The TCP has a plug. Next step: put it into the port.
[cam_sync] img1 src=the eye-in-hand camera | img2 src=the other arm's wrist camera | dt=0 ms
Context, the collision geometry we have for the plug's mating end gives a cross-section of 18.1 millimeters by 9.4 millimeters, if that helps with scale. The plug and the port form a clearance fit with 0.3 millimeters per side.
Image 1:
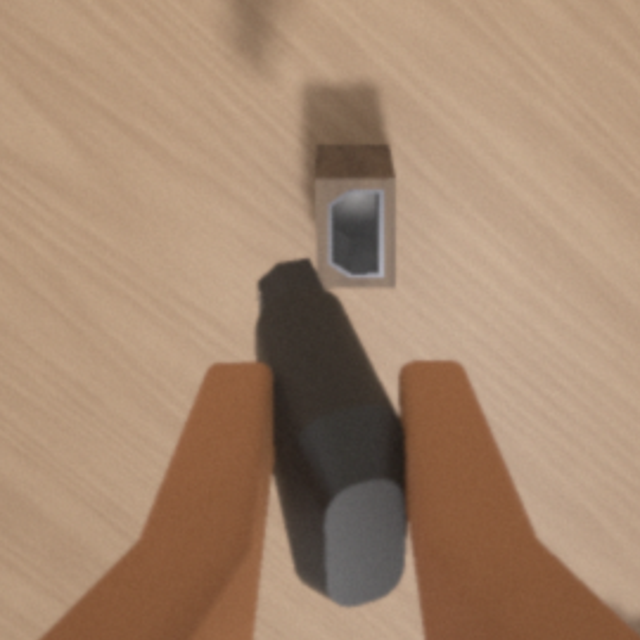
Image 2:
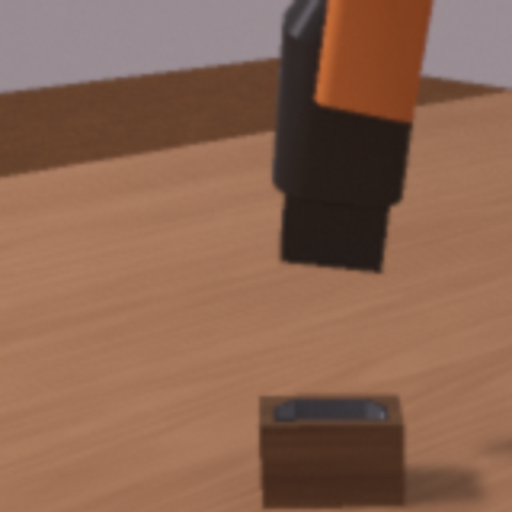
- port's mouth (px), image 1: (355, 234)
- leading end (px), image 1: (284, 310)
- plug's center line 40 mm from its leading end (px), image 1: (351, 502)
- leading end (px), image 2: (330, 255)
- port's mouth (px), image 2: (330, 409)
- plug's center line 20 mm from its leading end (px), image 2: (341, 146)
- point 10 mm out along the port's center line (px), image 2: (329, 354)
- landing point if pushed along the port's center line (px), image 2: (333, 386)
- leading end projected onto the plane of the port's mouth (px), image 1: (291, 231)
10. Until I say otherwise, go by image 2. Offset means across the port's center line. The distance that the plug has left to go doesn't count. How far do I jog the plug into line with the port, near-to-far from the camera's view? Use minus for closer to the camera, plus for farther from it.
-13.4 mm
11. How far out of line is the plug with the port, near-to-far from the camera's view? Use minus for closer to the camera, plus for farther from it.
+13.4 mm
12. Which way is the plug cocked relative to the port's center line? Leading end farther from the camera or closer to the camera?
farther
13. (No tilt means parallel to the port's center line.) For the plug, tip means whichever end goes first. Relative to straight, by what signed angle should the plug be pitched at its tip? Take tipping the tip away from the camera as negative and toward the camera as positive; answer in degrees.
+15°
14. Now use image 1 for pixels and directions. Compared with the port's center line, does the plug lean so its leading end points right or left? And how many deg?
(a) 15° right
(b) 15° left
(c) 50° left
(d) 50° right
b
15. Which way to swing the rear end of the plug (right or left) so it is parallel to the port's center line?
left
